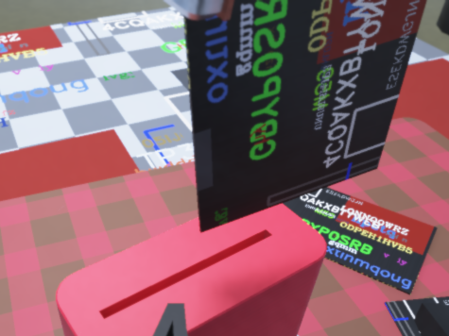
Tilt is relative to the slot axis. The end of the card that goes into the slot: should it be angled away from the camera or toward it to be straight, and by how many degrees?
Toward the camera, 5°

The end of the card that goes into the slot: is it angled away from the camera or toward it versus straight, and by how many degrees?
Away from the camera, 5°

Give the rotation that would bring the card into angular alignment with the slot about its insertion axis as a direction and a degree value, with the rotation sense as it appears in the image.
anticlockwise 12 deg

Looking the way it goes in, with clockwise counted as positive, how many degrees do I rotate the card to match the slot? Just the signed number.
-12

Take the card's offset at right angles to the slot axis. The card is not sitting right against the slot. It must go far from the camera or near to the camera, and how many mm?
Near to the camera, by 19 mm.

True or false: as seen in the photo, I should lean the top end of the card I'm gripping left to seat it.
False

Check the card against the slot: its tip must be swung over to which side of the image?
Left

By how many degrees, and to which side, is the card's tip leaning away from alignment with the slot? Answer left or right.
5 degrees, right

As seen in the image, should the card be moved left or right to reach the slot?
Left

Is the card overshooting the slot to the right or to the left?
right

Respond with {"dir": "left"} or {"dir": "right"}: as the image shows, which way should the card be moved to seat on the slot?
{"dir": "left"}
